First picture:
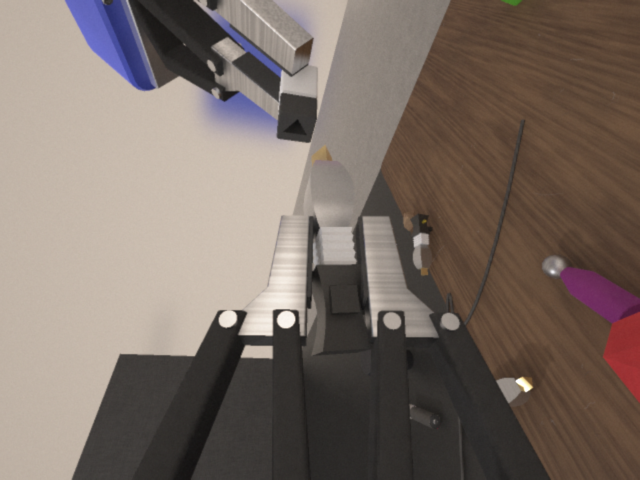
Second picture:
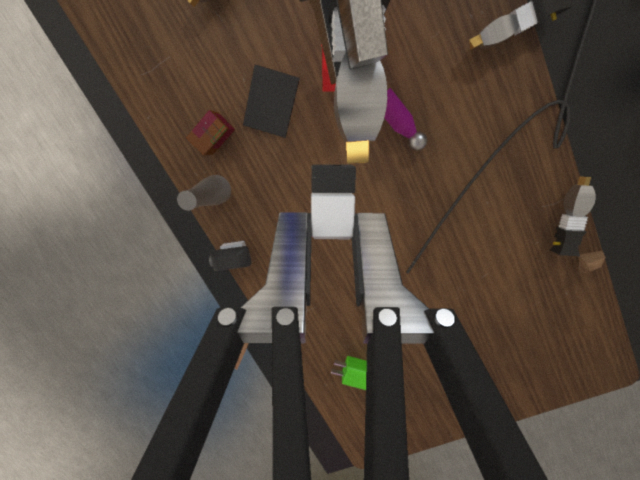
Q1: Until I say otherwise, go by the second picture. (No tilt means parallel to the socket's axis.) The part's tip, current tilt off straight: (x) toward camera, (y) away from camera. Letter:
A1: x
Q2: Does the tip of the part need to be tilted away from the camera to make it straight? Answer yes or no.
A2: yes
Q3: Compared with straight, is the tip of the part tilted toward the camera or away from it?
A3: The tip is tilted 4° toward the camera.
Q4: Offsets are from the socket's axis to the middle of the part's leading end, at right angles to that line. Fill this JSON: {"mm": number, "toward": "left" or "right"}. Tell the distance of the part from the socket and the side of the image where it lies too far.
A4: {"mm": 9.4, "toward": "right"}
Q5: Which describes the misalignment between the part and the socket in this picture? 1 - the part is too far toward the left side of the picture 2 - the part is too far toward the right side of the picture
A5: 2
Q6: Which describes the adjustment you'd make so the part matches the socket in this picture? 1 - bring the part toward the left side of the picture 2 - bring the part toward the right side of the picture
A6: 1
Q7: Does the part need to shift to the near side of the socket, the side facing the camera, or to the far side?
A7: near
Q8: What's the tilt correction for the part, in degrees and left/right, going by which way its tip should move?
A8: 4° left
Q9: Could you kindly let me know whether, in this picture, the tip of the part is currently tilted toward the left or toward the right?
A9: The tip is tilted toward the right.
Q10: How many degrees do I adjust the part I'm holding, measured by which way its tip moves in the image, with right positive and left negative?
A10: -4°
